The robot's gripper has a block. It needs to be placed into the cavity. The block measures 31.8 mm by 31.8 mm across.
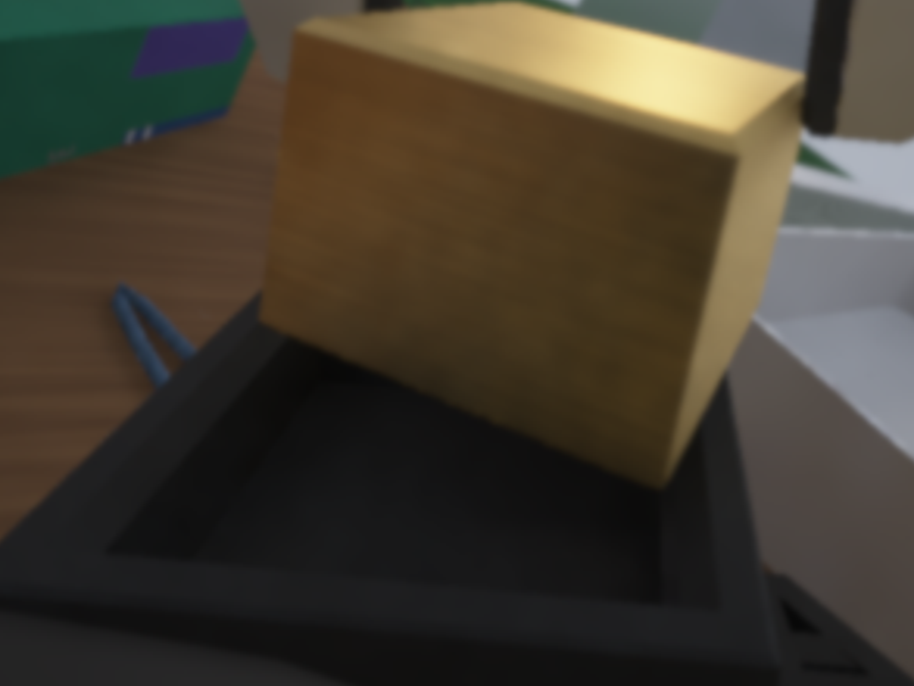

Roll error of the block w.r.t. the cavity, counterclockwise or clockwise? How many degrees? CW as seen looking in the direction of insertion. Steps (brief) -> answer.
Across its leading end, its midline runs from (395, 266) to (707, 382)
Matched to the cavity, that would run from (370, 287) to (712, 353)
So it's rolled about 19° clockwise
Answer: 19 degrees clockwise

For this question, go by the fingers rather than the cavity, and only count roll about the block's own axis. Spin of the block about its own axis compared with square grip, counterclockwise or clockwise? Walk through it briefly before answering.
Across its leading end, its midline runs from (395, 266) to (707, 382)
Square in the fingers, that would run from (370, 287) to (712, 353)
So it's rolled about 19° clockwise
Answer: clockwise

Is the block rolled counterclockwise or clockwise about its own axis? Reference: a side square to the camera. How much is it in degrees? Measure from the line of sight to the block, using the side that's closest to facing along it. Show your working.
Across its leading end, its midline runs from (395, 266) to (707, 382)
Square to the camera, that would run from (368, 289) to (712, 351)
So it's rolled about 20° clockwise
Answer: 20 degrees clockwise

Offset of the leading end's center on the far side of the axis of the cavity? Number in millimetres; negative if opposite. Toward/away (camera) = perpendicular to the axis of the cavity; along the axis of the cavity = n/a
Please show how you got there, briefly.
Leading end at (542, 320), cavity at (456, 392)
Gap along the axis ≈ 3.2 mm
Pushed straight in, it lands at (539, 354)
Its miss has a component of 39.2 px to the far side
Scale that way ≈ 6.48 px/mm
Offset = 39.2 / 6.48 = 6.0 mm
Answer: 6.0

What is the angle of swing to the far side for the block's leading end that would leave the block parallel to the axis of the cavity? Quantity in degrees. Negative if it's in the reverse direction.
-1

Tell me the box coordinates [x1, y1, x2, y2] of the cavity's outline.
[99, 280, 684, 581]

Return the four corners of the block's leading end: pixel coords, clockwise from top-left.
(277, 331), (478, 220), (746, 312), (649, 488)

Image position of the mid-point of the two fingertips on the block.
(598, 112)

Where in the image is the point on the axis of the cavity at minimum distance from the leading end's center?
(458, 355)
